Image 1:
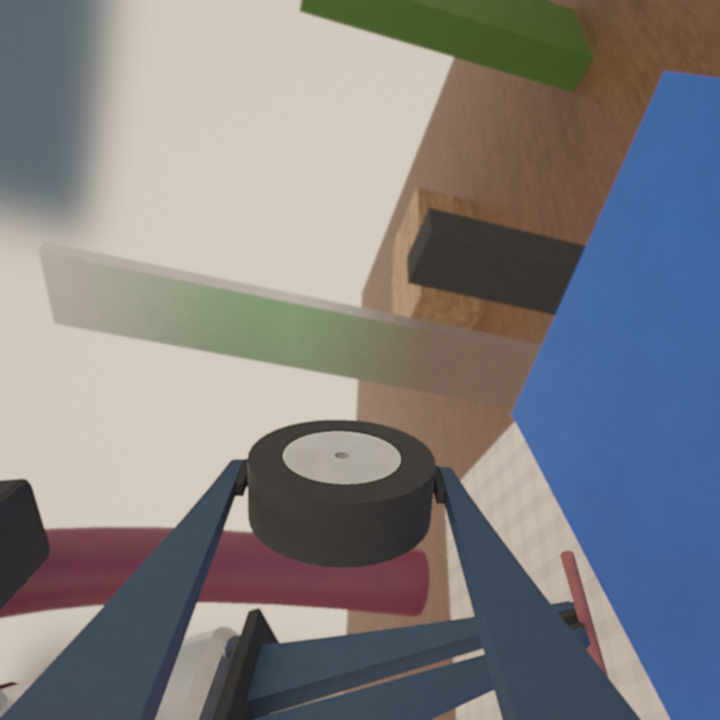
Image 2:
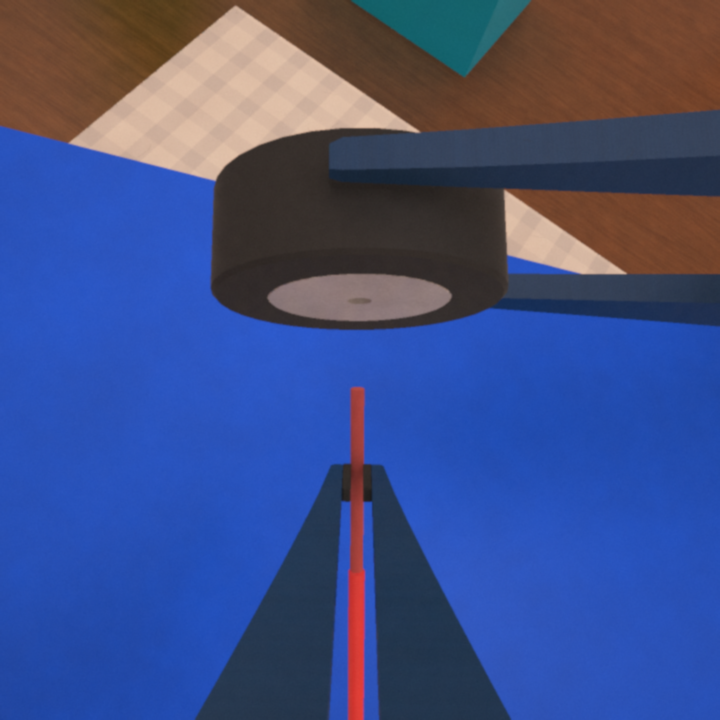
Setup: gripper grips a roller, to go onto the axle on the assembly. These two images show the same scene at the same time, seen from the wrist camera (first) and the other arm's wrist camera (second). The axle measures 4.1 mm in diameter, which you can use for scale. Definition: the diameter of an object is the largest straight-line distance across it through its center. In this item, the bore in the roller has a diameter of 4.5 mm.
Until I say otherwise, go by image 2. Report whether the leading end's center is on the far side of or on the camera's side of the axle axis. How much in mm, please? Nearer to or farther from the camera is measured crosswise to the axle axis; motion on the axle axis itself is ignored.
61 mm to the camera's side
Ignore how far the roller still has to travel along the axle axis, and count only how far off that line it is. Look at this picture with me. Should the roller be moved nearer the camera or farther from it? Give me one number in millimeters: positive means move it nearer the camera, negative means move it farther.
-61 mm
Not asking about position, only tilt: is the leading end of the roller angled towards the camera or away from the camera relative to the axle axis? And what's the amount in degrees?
21 degrees towards
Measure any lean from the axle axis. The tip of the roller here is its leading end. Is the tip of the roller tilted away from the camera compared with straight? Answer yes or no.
no
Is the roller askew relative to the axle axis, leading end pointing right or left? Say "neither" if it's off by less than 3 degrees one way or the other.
neither
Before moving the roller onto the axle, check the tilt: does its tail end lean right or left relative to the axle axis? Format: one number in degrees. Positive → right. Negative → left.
-1
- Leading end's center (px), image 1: (339, 513)
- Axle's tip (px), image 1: (567, 554)
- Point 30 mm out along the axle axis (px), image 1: (542, 469)
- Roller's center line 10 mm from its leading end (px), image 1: (340, 483)
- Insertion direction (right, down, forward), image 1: [0.32, 0.91, 0.27]
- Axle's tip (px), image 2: (357, 388)
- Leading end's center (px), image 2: (359, 301)
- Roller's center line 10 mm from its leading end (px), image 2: (359, 249)
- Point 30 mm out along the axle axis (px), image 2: (358, 287)
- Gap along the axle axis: 34 mm
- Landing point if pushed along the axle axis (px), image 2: (358, 468)
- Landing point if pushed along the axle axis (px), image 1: (375, 603)
